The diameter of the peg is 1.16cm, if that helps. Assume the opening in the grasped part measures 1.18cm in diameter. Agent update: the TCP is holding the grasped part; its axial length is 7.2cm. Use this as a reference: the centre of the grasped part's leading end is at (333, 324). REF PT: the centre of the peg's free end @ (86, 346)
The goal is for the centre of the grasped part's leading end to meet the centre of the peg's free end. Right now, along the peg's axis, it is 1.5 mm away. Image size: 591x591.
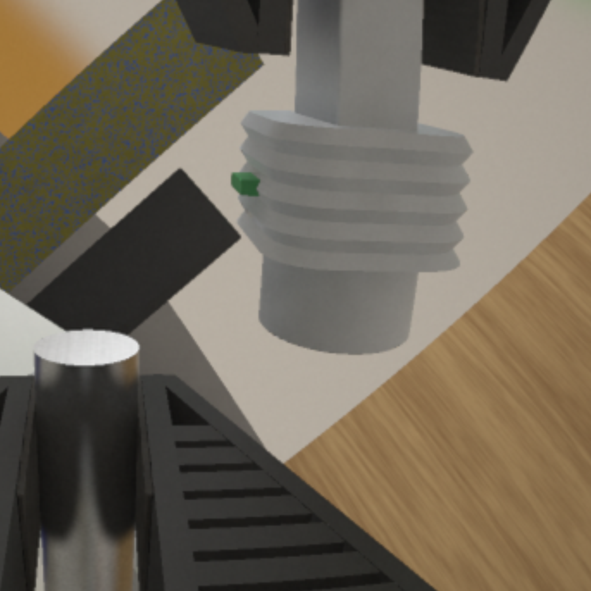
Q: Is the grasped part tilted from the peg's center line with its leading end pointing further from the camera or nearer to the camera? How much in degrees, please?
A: further, 3.8 degrees
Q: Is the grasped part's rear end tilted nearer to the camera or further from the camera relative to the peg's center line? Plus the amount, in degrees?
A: nearer, 3.8 degrees
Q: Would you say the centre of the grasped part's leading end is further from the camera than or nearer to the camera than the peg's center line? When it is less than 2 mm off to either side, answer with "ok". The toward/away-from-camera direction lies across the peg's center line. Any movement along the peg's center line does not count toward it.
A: further
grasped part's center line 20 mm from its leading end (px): (349, 153)
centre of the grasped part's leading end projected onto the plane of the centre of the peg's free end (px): (332, 337)
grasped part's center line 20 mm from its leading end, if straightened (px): (345, 152)
